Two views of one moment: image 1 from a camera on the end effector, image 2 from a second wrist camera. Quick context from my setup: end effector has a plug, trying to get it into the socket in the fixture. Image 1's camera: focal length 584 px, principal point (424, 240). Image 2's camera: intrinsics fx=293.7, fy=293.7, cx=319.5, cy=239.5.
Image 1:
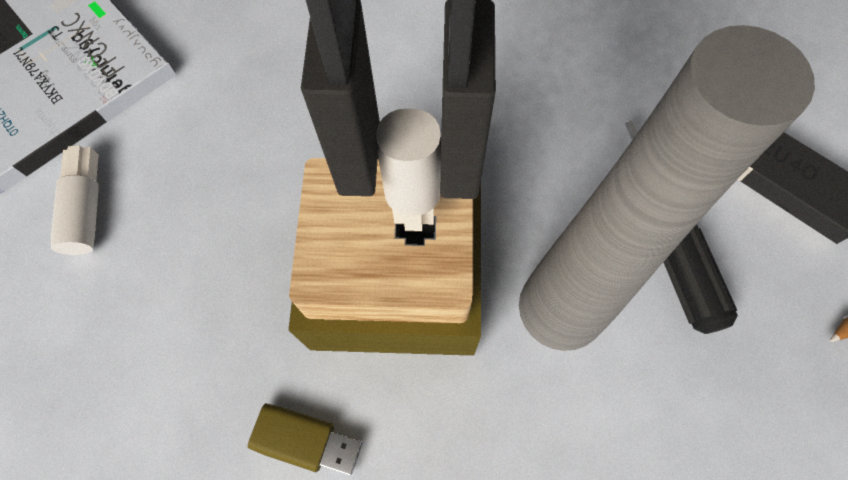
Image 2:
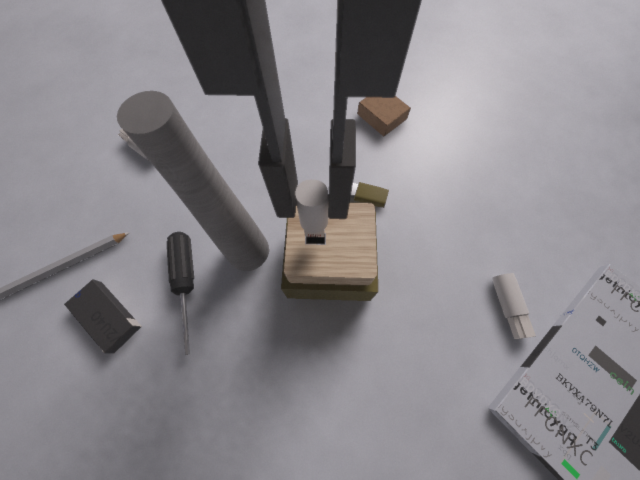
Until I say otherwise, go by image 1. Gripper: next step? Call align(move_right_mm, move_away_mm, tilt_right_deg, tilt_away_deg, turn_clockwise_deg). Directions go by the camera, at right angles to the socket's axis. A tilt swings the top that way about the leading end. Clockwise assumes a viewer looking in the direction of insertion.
align(0.0, 0.2, 0, 0, 0)
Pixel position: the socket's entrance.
(415, 227)
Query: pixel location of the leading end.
(414, 214)
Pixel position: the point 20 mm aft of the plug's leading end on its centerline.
(412, 184)
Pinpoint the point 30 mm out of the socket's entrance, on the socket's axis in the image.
(411, 185)
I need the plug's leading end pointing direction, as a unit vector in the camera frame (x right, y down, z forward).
[0.02, 0.36, 0.93]
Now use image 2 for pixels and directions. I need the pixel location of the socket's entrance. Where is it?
(315, 238)
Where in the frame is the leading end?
(314, 231)
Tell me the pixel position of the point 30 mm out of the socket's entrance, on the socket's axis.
(314, 218)
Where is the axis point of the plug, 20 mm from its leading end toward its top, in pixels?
(313, 217)
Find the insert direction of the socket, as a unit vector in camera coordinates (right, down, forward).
[0.01, 0.36, 0.93]
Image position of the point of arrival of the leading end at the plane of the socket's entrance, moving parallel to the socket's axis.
(315, 238)
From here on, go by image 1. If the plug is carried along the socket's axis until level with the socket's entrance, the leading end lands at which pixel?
(415, 227)
